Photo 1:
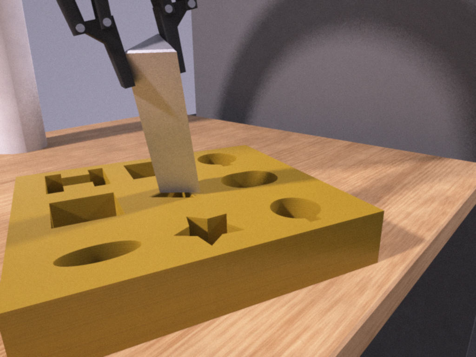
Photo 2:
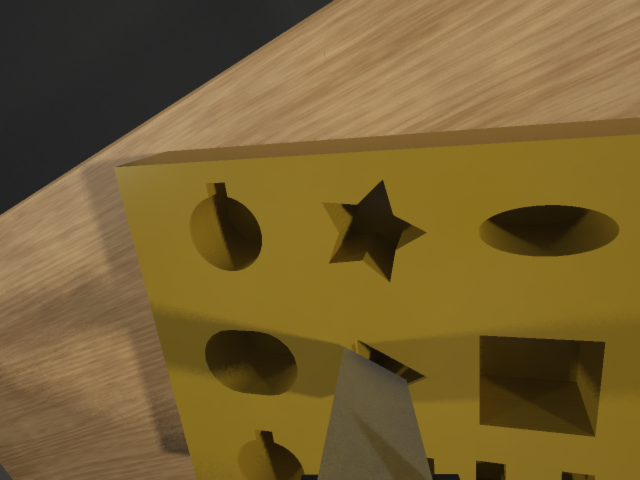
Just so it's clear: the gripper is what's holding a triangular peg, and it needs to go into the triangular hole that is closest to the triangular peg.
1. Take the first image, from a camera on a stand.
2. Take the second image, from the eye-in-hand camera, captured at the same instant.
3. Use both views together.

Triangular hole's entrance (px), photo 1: (175, 192)
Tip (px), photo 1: (182, 185)
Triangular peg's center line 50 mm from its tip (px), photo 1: (171, 136)
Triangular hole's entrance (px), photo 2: (380, 373)
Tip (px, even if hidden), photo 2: (365, 379)
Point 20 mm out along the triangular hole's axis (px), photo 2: (373, 401)
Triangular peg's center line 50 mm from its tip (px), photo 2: (365, 423)
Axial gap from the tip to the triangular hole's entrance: 5 mm
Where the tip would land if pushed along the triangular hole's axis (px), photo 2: (367, 373)
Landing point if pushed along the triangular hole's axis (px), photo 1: (182, 190)
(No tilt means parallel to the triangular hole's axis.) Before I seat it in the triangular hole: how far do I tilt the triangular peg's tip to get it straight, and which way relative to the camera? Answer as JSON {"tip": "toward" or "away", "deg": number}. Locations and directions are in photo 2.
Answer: {"tip": "toward", "deg": 22}
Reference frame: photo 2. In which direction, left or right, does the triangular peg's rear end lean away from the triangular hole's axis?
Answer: Right
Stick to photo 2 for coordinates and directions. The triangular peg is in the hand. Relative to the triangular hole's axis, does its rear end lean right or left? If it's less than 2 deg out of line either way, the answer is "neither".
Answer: Right
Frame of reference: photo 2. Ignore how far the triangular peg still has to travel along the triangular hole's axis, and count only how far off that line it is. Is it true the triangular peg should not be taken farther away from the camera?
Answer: Yes
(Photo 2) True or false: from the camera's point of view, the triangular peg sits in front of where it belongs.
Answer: False
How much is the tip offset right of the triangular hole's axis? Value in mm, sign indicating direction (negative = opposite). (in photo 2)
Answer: -6
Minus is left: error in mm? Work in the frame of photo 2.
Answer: -6 mm
